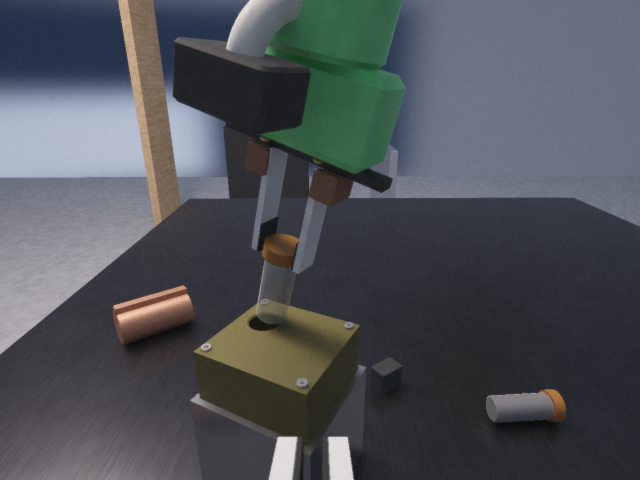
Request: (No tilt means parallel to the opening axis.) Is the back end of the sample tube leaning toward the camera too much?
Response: Yes

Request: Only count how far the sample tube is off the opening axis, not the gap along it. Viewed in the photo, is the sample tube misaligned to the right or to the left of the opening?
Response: Right

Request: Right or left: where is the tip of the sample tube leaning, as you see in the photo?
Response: left

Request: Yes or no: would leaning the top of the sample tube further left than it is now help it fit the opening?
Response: yes
